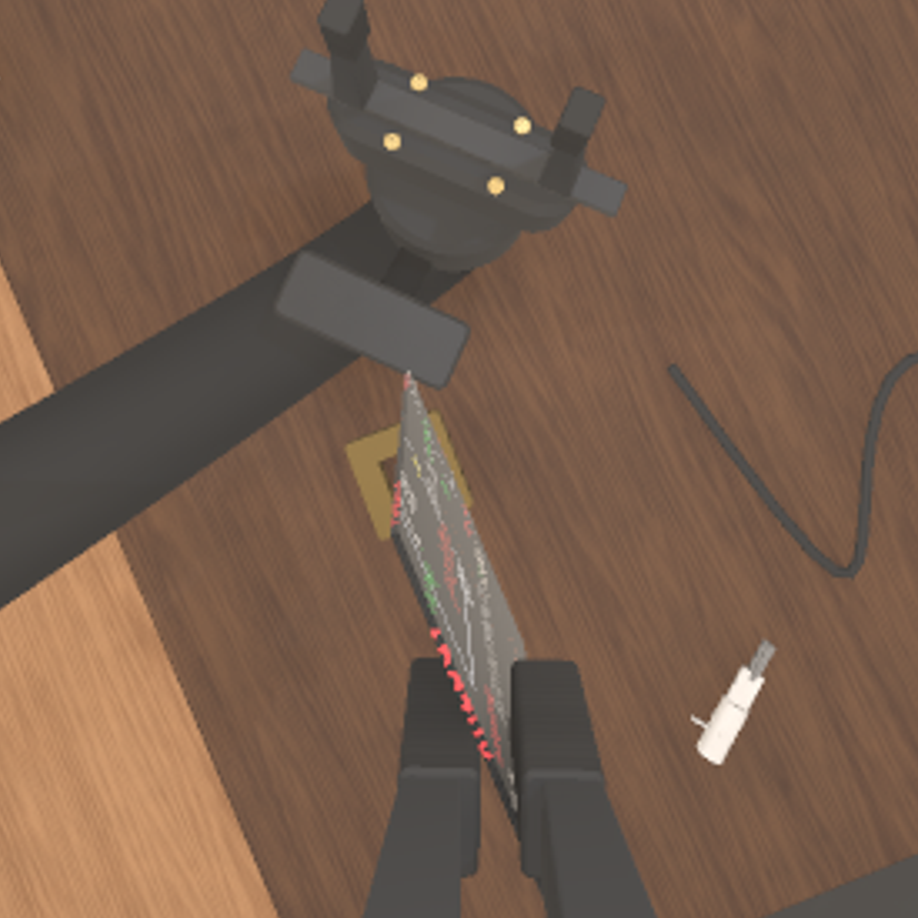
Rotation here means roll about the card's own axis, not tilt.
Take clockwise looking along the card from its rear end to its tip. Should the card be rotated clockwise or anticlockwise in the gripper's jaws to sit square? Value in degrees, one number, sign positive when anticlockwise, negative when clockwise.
-23.9

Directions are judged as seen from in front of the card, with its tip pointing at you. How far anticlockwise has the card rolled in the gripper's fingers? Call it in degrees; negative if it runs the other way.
-23.9

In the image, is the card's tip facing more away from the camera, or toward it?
away

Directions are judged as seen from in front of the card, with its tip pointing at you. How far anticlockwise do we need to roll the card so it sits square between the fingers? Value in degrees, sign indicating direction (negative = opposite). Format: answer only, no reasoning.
23.9
